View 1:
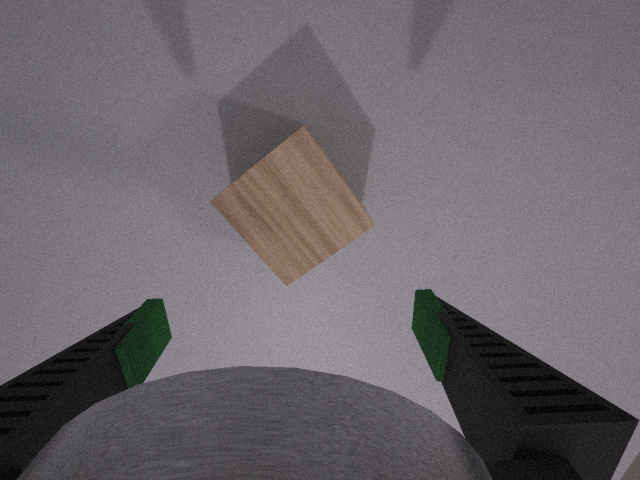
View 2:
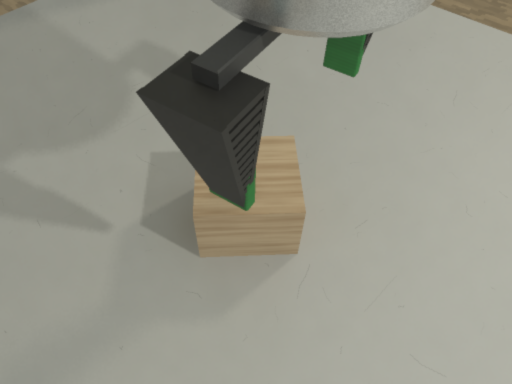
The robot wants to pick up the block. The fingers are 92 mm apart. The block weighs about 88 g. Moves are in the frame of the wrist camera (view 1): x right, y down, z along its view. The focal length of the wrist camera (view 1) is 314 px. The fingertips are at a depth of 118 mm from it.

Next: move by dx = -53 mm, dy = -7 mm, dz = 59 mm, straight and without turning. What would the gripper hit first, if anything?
The block

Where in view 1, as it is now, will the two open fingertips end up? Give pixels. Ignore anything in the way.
[123, 279] and [288, 274]

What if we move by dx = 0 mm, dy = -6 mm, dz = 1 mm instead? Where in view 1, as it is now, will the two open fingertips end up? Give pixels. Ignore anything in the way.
[169, 303] and [412, 294]

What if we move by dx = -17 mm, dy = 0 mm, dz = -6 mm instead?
[112, 322] and [370, 313]

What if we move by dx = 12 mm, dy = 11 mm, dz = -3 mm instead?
[196, 350] and [448, 340]

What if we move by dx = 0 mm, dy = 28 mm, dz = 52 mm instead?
[214, 346] and [384, 340]

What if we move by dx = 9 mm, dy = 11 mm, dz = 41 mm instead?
[225, 319] and [406, 313]

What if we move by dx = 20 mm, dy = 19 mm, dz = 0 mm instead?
[220, 370] and [465, 360]

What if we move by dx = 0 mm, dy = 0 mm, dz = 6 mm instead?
[175, 314] and [408, 306]

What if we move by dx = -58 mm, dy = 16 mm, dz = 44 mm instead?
[95, 329] and [275, 322]
